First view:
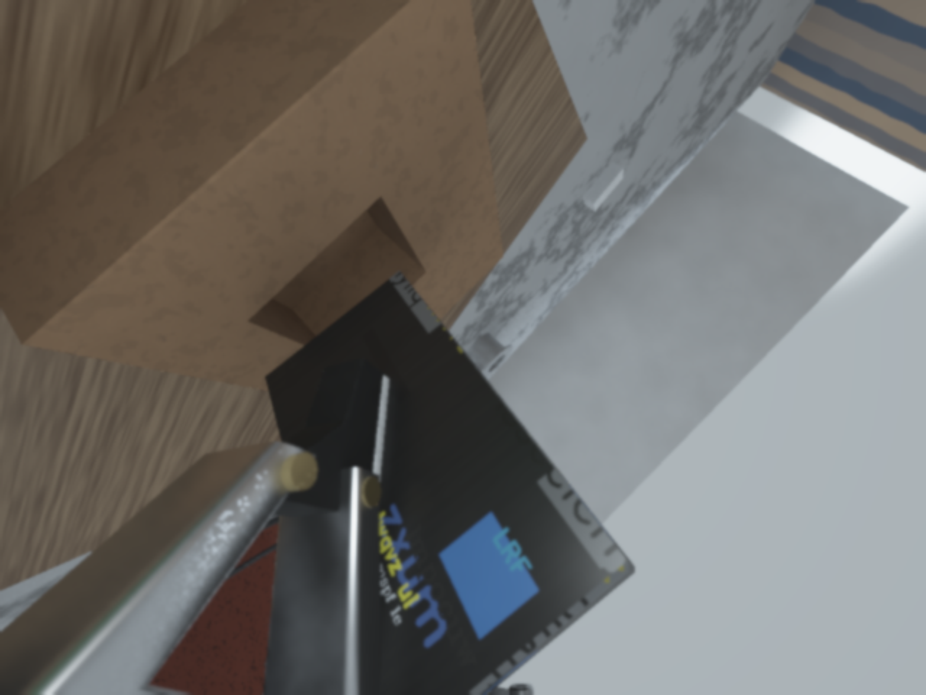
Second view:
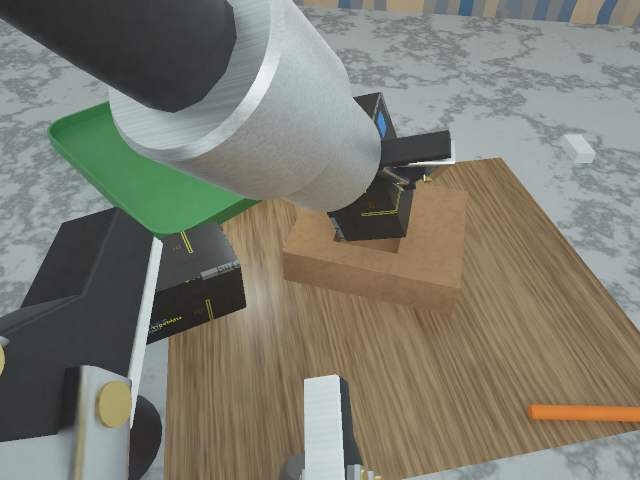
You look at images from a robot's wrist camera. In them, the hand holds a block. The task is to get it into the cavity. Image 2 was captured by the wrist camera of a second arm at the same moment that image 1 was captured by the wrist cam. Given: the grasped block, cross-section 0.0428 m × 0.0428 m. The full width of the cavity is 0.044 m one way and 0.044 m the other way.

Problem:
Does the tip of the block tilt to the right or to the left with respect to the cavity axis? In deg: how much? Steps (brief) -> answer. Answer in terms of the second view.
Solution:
Tip at (378, 215)
20 mm back along its center line: (369, 194)
If it were straight, that would be at (382, 191)
The difference has a component of 11.9 px to the left
At about 1.59 px/mm, that's 11.9 / 1.59 = 7.5 mm
Its rear end leans asin(7.5 / 20) = 22° that way, so its tip points to the right
Answer: Right, 22 deg
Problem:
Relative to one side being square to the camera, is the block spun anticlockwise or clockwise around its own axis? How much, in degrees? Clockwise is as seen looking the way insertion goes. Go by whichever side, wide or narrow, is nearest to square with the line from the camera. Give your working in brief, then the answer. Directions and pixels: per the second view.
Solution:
Across its tip, its midline runs from (350, 218) to (409, 212)
Square to the camera, that would run from (350, 227) to (408, 203)
So it's rolled about 26° clockwise
Answer: Clockwise, 26 deg
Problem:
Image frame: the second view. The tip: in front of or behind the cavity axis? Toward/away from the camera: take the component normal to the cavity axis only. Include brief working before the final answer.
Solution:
The second view: tip at (378, 215), cavity at (370, 225)
The first view: tip at (379, 359), cavity at (355, 291)
Let g be the gap along the axis, d the offset away from the second view's camera, and s the offset to the right in the second view
s ≈ 4.5 mm
In the second view it looks 7.3 mm out along the axis: 0.74 g + 0.67 d - 0.01 s = 7.3
In the first view it looks -9.0 mm across the axis (right is positive): 0.99 d + 0.15 s = -9.0
Solving: g = 18.8 mm, d = -9.8 mm
Answer: In front
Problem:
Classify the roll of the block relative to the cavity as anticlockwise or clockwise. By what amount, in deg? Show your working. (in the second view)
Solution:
Across its tip, its midline runs from (350, 218) to (409, 212)
Matched to the cavity, that would run from (350, 218) to (409, 212)
So it's rolled about 0°
Answer: 0 deg
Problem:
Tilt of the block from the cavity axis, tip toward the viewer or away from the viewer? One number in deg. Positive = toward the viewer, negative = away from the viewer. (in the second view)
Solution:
-6
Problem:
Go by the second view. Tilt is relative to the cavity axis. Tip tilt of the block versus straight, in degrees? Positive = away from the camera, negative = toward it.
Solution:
+6°
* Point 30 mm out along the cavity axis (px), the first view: (421, 359)
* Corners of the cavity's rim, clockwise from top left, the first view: (247, 321), (380, 195), (426, 272), (336, 359)
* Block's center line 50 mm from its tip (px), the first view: (461, 507)
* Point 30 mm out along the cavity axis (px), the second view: (374, 192)
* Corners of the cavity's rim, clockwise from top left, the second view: (347, 200), (406, 211), (397, 253), (332, 241)
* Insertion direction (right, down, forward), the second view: [-0.02, 0.72, 0.69]
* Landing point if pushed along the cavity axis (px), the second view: (376, 236)
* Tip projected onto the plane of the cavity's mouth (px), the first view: (341, 319)
